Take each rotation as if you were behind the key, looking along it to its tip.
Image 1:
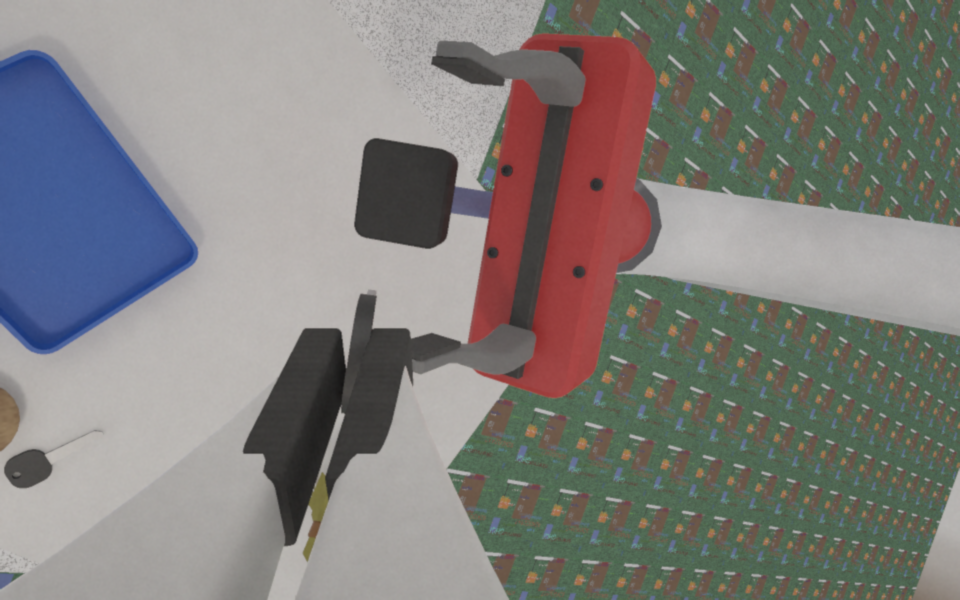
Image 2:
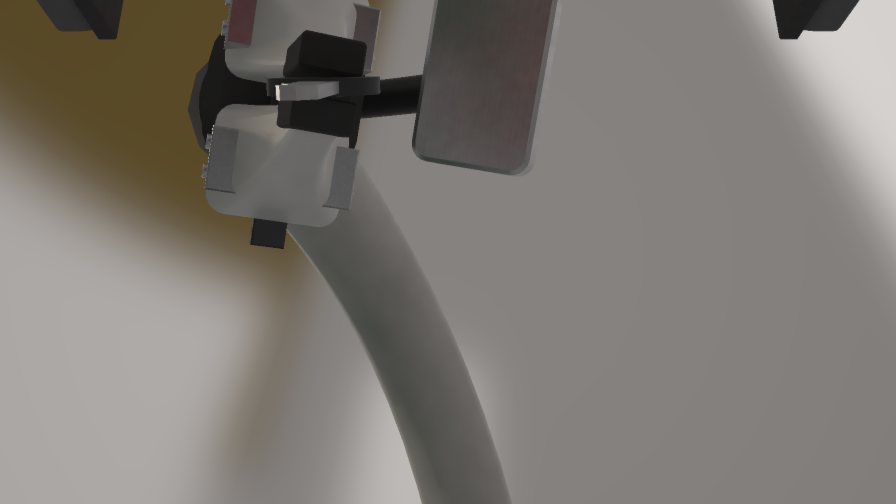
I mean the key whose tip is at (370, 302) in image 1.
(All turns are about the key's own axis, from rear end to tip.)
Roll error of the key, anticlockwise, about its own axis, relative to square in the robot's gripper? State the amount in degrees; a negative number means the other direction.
-10

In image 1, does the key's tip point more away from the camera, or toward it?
Away
